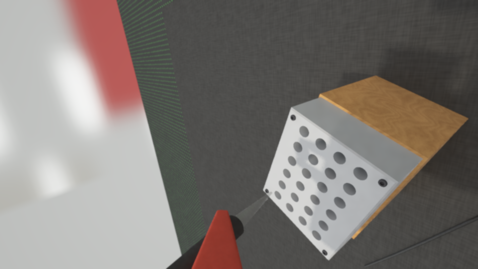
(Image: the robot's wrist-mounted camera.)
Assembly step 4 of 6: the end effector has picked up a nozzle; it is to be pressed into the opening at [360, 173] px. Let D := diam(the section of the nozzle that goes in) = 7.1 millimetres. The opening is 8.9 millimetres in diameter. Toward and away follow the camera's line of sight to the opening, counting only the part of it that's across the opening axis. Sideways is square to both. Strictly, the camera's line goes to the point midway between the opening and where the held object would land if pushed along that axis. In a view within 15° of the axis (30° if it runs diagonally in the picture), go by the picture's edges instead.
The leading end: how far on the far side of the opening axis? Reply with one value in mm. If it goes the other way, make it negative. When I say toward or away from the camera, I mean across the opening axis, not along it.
18.9

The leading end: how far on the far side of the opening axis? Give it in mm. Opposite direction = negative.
18.9

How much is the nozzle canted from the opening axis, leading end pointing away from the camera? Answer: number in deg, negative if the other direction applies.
7

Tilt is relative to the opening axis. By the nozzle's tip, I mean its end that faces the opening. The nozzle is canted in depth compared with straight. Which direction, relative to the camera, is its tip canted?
Away from the camera

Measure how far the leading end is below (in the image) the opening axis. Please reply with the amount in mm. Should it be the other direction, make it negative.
-19.2

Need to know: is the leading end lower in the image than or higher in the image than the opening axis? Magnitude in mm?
Higher, 19.2 mm

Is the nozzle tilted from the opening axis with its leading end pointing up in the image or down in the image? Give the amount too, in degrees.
Up, 9°

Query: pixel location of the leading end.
[271, 192]

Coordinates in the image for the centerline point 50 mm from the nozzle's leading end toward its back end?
[208, 248]

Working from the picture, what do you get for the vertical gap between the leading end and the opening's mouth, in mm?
50.6 mm

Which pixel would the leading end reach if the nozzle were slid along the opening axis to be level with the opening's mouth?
[322, 162]
